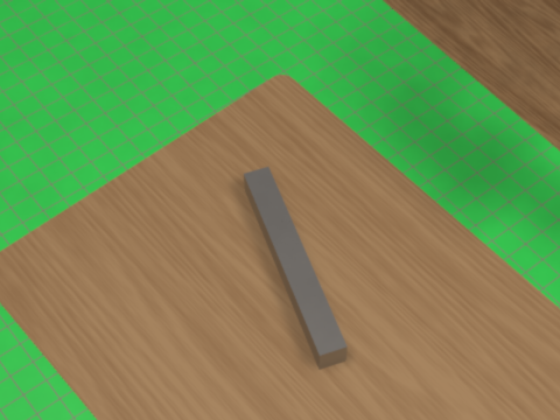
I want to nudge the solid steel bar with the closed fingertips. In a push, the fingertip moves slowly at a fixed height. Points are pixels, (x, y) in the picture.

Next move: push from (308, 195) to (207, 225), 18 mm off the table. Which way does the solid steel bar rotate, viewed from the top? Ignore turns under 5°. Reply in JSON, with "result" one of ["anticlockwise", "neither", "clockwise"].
{"result": "anticlockwise"}

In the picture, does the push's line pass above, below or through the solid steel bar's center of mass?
Above it

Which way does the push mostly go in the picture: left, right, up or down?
left
